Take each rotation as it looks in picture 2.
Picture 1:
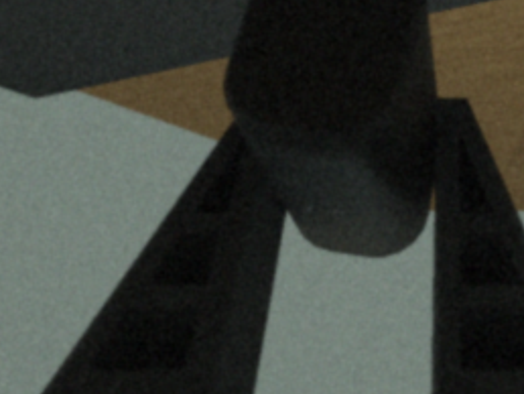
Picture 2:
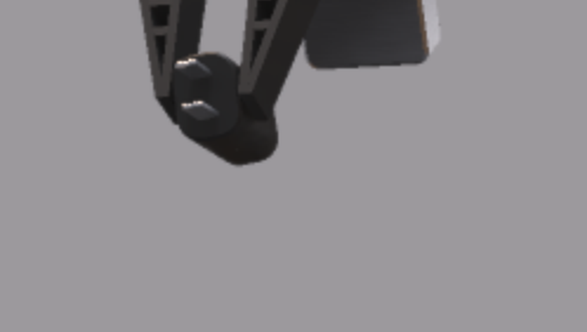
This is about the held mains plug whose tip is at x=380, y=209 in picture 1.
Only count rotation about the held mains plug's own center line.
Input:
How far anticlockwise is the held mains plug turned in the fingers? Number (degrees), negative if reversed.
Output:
9
